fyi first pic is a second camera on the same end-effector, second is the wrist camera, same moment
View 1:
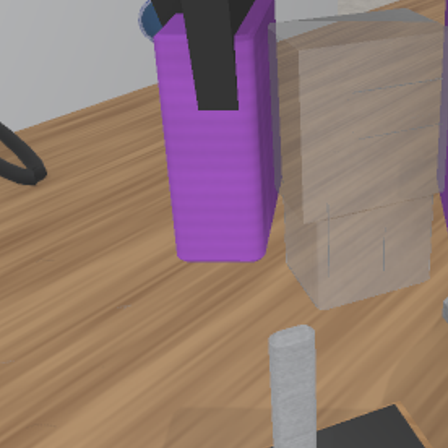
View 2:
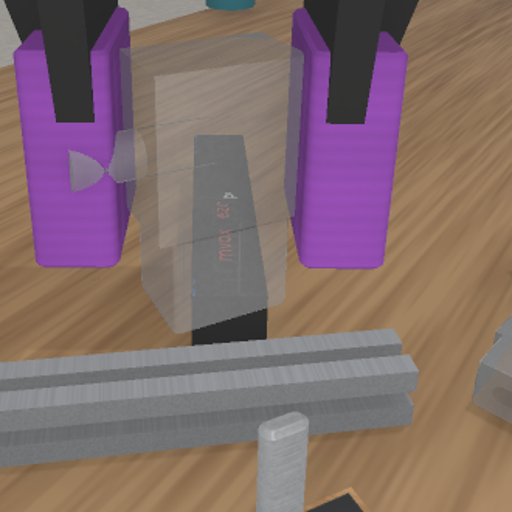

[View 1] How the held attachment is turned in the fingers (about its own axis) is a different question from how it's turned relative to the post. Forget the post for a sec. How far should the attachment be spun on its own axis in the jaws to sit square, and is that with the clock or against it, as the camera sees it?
26 degrees with the clock
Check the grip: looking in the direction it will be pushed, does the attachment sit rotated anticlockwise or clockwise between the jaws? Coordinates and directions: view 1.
It sits rotated anticlockwise between the jaws.
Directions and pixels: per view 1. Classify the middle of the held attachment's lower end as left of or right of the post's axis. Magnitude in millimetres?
right, 9 mm
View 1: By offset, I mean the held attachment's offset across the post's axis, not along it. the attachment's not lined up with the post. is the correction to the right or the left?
to the left
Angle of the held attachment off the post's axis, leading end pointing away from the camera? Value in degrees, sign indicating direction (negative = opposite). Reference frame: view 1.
-1
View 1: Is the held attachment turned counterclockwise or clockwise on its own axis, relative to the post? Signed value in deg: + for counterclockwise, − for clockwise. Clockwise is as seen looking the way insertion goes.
0
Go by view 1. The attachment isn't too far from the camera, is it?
No, it isn't.
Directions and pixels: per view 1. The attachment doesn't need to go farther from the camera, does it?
Yes, it does.
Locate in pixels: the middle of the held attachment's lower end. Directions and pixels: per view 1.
[356, 271]
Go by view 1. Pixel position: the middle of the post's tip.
[291, 331]
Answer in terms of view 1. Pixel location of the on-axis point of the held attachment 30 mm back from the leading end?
[357, 61]
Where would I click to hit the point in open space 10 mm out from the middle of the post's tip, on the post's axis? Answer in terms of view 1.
[289, 277]
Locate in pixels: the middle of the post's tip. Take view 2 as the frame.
[284, 420]
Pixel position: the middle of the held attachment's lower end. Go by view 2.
[211, 293]
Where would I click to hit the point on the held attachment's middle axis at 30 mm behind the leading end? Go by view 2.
[213, 86]
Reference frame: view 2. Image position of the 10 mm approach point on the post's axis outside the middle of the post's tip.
[287, 362]
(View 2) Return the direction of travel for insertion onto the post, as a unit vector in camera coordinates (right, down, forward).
[0.00, 0.92, 0.38]
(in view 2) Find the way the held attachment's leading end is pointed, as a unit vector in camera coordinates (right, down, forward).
[0.00, 0.92, 0.39]
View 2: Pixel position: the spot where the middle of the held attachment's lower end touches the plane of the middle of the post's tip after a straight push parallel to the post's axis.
[212, 385]
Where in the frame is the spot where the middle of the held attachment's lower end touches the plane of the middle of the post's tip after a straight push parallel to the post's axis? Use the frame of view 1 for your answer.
[355, 363]
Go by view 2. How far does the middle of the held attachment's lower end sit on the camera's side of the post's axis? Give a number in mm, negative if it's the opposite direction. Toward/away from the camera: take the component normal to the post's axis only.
-6
